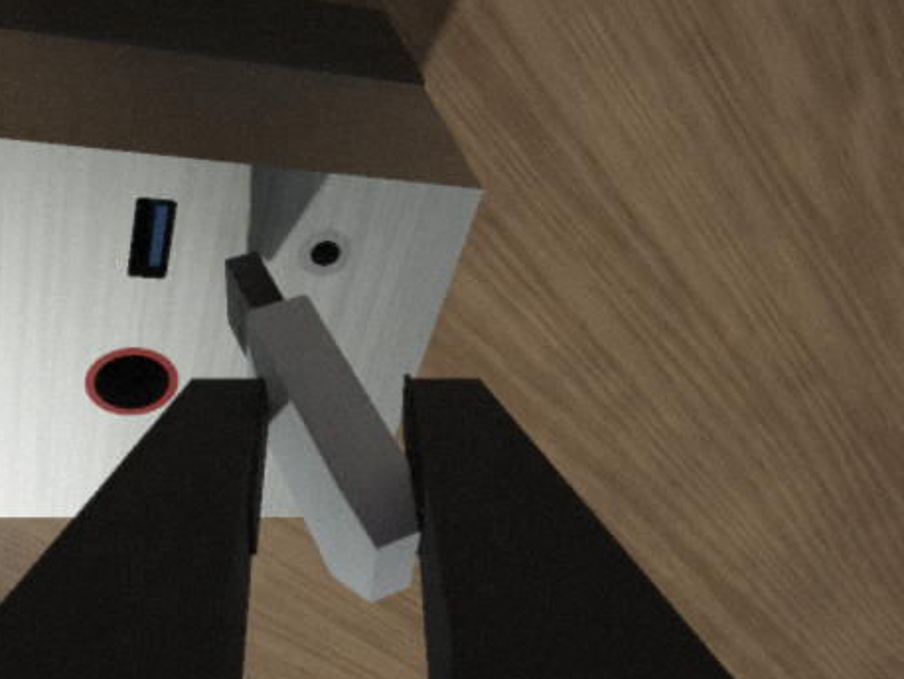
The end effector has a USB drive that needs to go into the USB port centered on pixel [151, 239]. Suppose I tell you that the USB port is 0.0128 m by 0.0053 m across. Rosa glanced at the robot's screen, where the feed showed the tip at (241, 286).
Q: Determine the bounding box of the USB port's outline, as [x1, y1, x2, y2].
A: [126, 196, 178, 279]
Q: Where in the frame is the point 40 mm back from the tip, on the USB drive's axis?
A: (376, 536)
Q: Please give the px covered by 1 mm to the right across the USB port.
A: 7.7
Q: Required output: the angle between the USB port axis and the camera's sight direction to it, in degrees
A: 35°
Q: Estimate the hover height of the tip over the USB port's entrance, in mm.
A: 4.6 mm
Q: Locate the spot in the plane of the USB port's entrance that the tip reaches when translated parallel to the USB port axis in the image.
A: (238, 266)
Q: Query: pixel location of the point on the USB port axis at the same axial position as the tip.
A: (152, 259)
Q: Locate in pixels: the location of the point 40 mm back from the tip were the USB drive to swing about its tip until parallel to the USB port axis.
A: (280, 533)
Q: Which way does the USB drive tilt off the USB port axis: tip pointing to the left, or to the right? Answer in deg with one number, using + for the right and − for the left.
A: -15
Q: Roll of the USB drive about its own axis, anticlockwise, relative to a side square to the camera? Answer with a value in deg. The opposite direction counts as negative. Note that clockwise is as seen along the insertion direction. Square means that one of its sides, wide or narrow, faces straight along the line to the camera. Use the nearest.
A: -18
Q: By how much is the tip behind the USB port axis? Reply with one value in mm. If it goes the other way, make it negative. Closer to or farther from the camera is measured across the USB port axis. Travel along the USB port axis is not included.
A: 5.9
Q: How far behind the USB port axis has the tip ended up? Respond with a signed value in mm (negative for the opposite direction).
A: 5.9
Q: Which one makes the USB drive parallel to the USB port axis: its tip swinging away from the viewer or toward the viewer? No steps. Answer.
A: away
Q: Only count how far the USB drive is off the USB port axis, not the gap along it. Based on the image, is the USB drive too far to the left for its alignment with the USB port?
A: No
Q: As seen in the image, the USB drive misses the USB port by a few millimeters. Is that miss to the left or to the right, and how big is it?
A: To the right, 11.1 mm
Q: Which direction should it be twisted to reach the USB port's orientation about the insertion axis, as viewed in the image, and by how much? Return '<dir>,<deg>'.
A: clockwise,12
